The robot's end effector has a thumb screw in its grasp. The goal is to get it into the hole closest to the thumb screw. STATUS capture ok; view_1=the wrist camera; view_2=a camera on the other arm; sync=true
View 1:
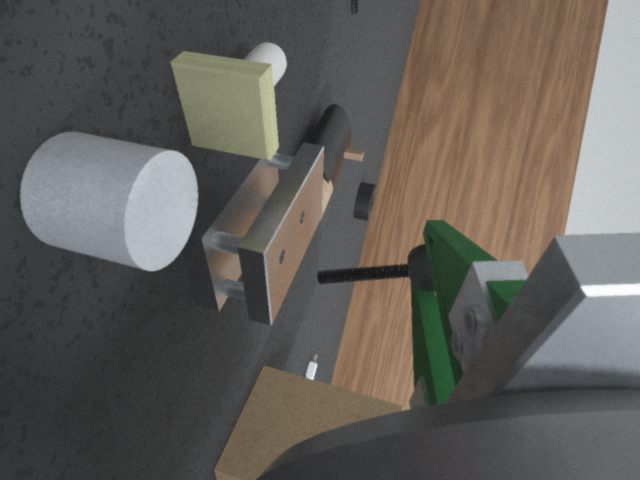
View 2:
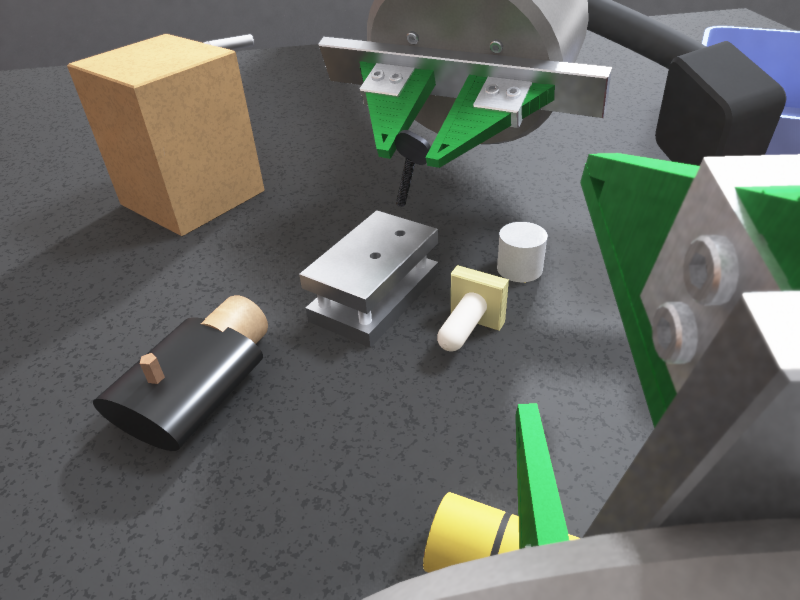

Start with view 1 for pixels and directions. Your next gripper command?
Swing the thumb screw's back end 17° toward the bottom of the picture and 9° further from the camera, pivoting on its tip. Shift the thumb screw 3 mm toward the top of the picture and 1 mm further from the camera. Then guide it straight in.
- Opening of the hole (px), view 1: (282, 256)
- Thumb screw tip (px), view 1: (319, 277)
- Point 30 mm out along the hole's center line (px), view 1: (386, 281)
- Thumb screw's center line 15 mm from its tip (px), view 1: (372, 273)
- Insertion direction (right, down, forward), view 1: [-0.96, -0.22, 0.19]
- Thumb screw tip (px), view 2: (400, 203)
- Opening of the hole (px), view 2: (400, 233)
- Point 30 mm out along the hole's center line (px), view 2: (396, 166)
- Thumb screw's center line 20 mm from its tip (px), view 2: (409, 166)
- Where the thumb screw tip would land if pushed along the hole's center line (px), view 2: (401, 228)
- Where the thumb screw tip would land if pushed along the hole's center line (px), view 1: (278, 267)
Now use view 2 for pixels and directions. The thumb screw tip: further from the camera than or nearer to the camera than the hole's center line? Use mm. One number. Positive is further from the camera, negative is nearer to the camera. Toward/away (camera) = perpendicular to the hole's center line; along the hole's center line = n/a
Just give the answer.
3
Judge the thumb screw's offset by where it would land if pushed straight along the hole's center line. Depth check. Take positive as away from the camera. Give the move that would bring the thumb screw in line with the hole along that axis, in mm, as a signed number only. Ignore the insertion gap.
-3
